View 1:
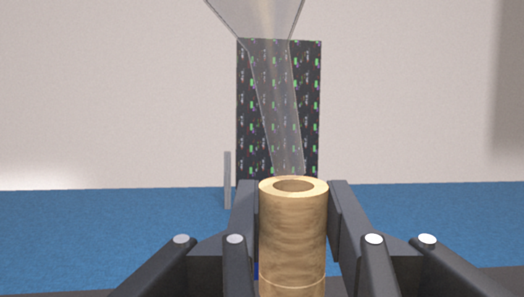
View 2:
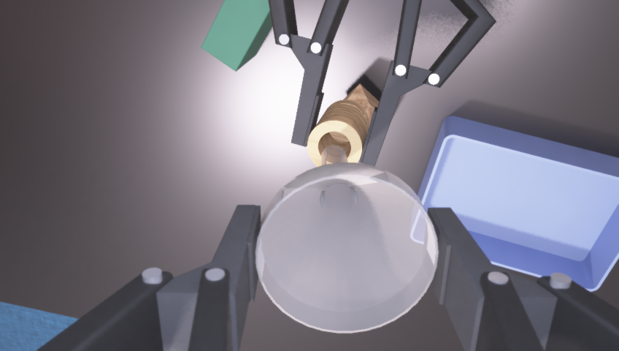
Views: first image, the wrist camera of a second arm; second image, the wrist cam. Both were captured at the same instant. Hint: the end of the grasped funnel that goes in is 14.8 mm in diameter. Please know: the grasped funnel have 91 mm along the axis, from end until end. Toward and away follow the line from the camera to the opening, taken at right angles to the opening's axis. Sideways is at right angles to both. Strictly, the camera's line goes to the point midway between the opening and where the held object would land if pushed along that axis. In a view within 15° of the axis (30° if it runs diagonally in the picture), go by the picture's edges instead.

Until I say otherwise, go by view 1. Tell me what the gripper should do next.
Tilt the grasped funnel's tail end 10.3 deg right and 2.8 deg away from the camera, pivoting on its tip. Move the grasped funnel 0.001 m right and 0.003 m towards the camera. Then push it straight in.
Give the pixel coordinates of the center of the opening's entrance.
(293, 185)
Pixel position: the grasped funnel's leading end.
(290, 174)
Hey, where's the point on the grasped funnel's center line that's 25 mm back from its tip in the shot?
(279, 111)
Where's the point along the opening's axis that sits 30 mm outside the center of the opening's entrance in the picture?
(294, 106)
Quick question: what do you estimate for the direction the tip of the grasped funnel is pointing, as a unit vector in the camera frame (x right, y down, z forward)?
[0.18, 0.95, 0.26]
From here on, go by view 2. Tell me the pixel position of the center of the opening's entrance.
(334, 147)
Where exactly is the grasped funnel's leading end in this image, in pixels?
(333, 157)
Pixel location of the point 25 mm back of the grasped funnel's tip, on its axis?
(336, 176)
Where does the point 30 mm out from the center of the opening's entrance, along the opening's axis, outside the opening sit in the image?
(324, 169)
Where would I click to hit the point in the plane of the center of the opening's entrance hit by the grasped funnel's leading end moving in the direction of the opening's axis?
(334, 154)
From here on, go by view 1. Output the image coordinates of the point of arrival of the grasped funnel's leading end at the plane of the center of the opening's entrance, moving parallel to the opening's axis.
(290, 182)
